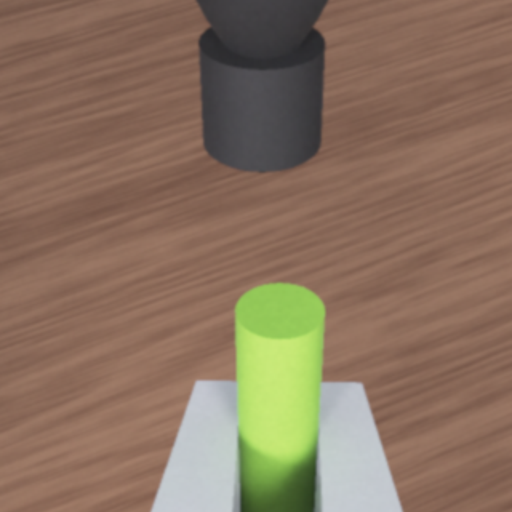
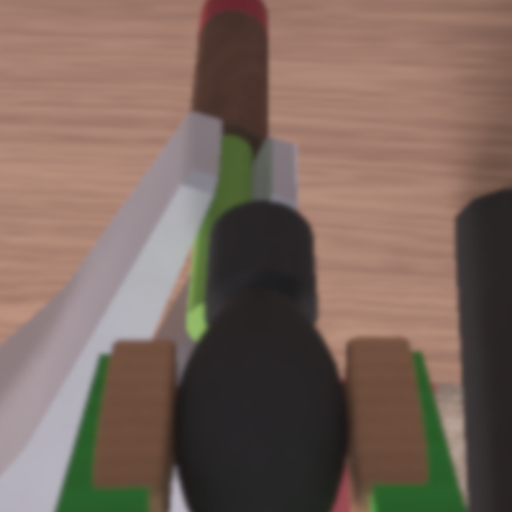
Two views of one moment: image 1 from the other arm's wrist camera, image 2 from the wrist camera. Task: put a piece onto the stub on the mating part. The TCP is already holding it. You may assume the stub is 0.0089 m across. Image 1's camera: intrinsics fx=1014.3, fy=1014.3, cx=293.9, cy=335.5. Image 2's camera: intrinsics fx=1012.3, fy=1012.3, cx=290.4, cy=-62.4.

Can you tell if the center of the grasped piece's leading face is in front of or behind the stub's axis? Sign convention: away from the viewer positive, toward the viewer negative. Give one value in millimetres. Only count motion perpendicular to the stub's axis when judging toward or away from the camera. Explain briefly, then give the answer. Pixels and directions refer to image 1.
Image 1: leading end at [262, 142], stub at [280, 310]
Image 2: leading end at [261, 239], stub at [218, 324]
Let g be the gap along the axis, d the offset away from image 1's camera, and s the offset to the right in image 1
s ≈ -2.0 mm
In image 1 it looks 18.8 mm out along the axis: 0.78 g + 0.63 d + 0.01 s = 18.8
In image 2 it looks -10.1 mm out along the axis: 0.73 g - 0.65 d + 0.21 s = -10.1
Solving: g = 6.3 mm, d = 22.0 mm
Final answer: 22.0
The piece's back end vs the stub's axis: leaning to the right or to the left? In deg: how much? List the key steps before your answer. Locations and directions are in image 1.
Leading end at [262, 142]
10 mm back along its center line: [262, 59]
If it were straight, that would be at [262, 59]
The difference has a component of 0.0 px to the left
At about 9.43 px/mm, that's 0.0 / 9.43 = 0.0 mm
Its back end leans asin(0.0 / 10) = 0° that way
Final answer: 0 degrees
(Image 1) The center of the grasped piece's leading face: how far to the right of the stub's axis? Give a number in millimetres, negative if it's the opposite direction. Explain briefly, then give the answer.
Leading end at [262, 142], stub at [280, 310]
Gap along the axis ≈ 6.4 mm
Pushed straight on, it lands at [262, 191]
Its miss has a component of 18.4 px to the left
Scale that way ≈ 9.23 px/mm
Offset = 18.4 / 9.23 = 2.0 mm
Final answer: -2.0
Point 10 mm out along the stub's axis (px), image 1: [281, 227]
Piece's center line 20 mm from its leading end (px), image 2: [261, 370]
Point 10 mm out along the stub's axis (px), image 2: [215, 384]
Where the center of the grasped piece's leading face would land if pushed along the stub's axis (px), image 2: [261, 205]
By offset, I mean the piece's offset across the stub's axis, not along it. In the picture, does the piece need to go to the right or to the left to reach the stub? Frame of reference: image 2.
It needs to go to the left.
